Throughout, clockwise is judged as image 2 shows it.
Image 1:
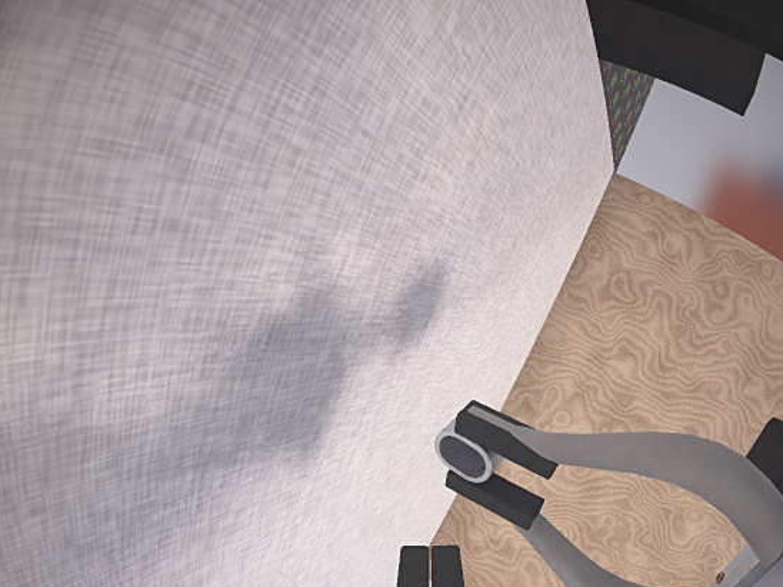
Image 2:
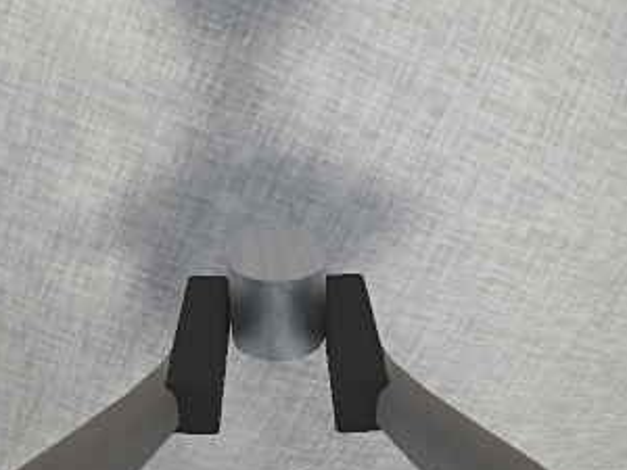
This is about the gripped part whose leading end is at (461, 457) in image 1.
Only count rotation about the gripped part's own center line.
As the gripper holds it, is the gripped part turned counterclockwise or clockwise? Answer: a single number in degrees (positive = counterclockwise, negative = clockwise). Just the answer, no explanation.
7
